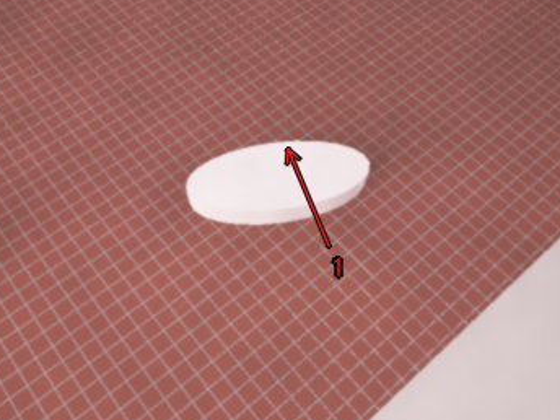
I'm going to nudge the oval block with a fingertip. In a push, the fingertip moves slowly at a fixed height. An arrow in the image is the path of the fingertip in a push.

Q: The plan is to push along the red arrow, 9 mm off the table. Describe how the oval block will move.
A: It slides, and turns counterclockwise by about 45° (seen from above).
